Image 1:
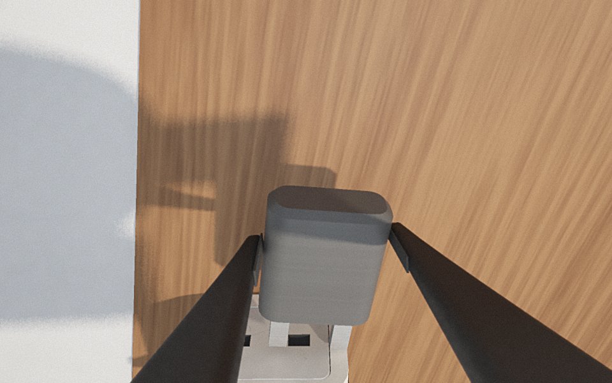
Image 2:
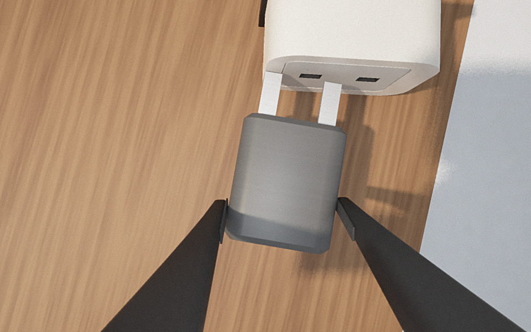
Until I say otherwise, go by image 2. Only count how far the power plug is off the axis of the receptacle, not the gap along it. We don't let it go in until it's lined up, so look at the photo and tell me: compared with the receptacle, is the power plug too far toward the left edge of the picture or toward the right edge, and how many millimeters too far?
Toward the left edge, 13.3 mm
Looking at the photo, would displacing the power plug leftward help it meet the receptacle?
No
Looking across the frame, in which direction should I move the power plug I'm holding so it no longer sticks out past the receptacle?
To the right.
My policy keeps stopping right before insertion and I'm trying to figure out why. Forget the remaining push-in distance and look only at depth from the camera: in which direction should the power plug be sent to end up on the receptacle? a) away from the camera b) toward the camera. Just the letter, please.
a
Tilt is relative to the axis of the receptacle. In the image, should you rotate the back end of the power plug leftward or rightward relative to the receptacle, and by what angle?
Rightward, 7°
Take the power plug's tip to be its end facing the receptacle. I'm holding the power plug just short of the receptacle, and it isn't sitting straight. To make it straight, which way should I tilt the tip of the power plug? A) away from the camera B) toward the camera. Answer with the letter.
B
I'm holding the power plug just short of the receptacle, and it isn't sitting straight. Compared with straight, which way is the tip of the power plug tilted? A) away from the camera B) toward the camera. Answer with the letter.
A
